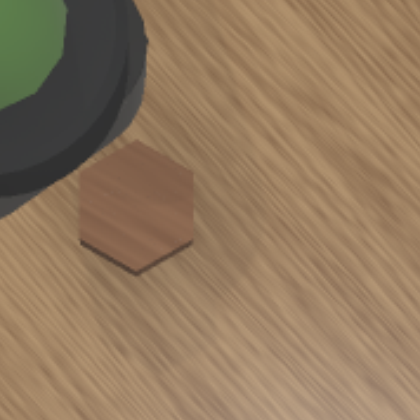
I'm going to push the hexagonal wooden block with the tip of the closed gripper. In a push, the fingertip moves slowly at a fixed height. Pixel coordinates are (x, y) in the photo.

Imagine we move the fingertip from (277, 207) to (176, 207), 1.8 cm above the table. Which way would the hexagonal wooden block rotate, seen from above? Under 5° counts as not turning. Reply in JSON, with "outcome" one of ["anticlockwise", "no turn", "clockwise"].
{"outcome": "no turn"}
